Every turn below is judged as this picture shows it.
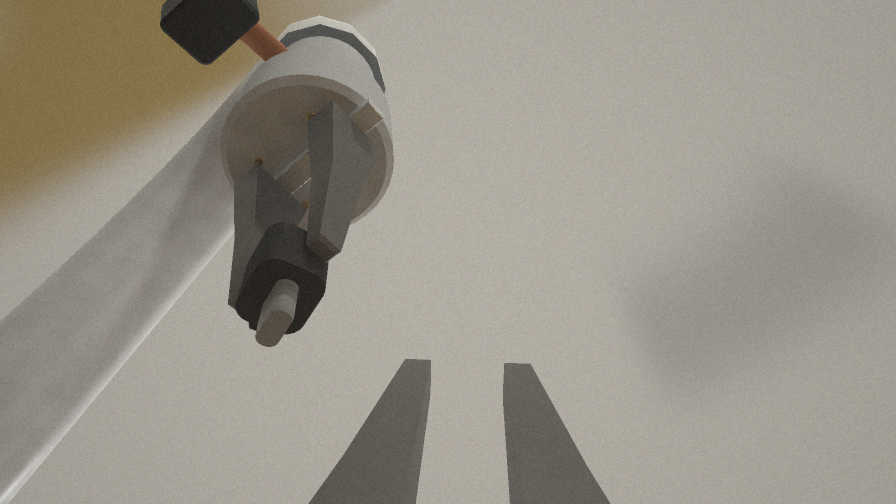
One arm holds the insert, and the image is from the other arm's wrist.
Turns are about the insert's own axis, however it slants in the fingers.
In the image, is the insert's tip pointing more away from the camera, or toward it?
Toward
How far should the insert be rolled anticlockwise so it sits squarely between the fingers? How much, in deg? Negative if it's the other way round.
-19.2
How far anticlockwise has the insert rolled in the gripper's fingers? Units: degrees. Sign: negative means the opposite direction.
+19.2
